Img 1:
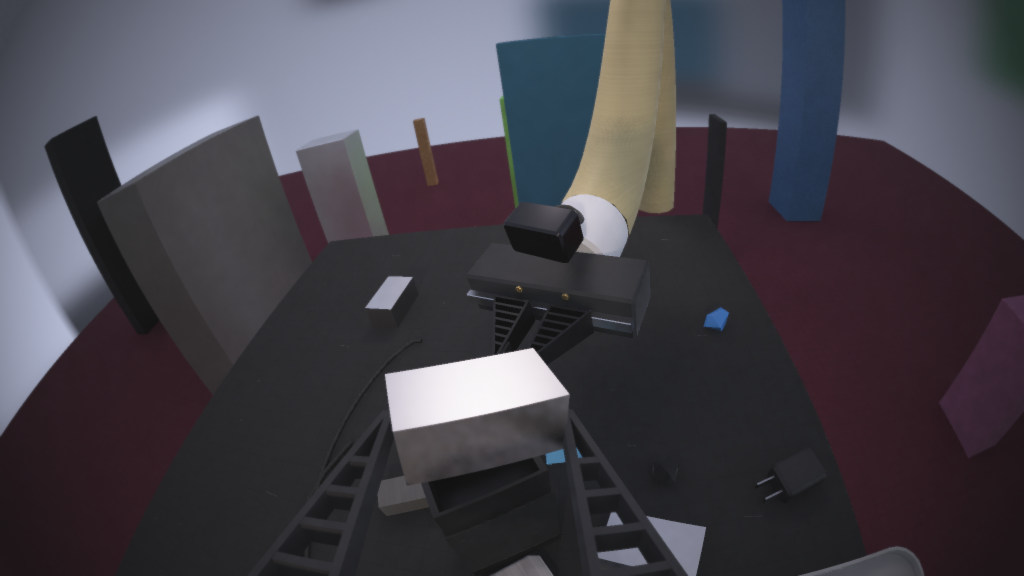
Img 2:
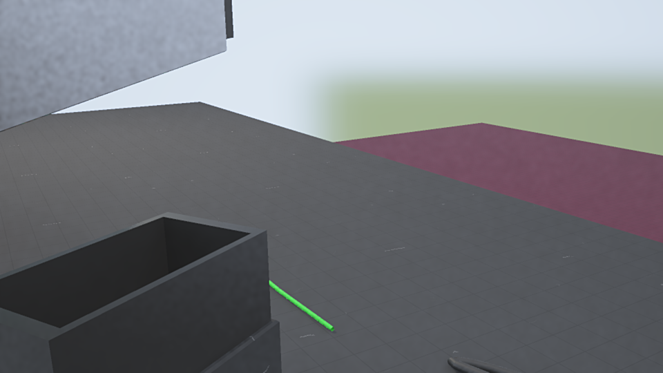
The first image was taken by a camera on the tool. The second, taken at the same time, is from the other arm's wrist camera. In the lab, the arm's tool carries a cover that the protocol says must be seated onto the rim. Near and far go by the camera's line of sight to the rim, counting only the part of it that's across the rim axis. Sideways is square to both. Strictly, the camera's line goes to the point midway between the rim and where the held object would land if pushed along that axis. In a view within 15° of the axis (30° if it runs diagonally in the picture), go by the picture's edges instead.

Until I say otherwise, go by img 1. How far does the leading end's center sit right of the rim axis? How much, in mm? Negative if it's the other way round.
3.5
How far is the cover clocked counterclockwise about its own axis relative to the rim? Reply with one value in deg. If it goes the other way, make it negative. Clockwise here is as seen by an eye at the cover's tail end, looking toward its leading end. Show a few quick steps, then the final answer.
Across its leading end, its midline runs from [400, 454] to [547, 422]
Matched to the rim, that would run from [401, 457] to [545, 419]
So it's rolled about 4° clockwise
=> -4
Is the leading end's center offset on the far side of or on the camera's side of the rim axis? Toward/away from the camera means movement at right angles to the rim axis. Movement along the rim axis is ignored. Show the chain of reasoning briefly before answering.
Img 1: leading end at [476, 439], rim at [479, 469]
Img 2: leading end at [54, 72], rim at [123, 260]
Let g be the gap along the axis, d the offset away from img 1's camera, and s the offset to the right in img 1
s ≈ 3.5 mm
In img 1 it looks 11.5 mm out along the axis: 0.52 g + 0.85 d - 0.01 s = 11.5
In img 2 it looks 37.2 mm out along the axis: 0.94 g - 0.28 d - 0.21 s = 37.2
Solving: g = 37.6 mm, d = -9.4 mm
=> Camera's side
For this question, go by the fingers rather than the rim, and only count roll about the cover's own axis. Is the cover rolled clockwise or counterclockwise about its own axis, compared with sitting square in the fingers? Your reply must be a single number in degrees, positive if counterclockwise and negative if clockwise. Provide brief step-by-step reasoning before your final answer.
Across its leading end, its midline runs from [400, 454] to [547, 422]
Square in the fingers, that would run from [401, 437] to [553, 437]
So it's rolled about 18° counterclockwise
=> 18
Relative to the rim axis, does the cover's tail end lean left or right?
Right
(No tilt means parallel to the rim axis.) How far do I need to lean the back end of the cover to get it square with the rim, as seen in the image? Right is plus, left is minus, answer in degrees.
-11°
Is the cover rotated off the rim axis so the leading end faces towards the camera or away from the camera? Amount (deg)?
Towards, 10°
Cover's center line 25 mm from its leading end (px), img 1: [472, 388]
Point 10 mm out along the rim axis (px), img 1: [475, 459]
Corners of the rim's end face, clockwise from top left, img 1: [415, 466], [520, 423], [548, 469], [433, 518]
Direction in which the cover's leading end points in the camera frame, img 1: [0.01, 0.93, 0.38]
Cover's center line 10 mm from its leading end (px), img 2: [43, 20]
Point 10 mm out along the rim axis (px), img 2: [117, 213]
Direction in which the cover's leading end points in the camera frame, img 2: [-0.03, 0.87, 0.50]
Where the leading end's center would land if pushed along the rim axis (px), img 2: [79, 257]
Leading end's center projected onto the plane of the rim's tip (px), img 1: [492, 482]
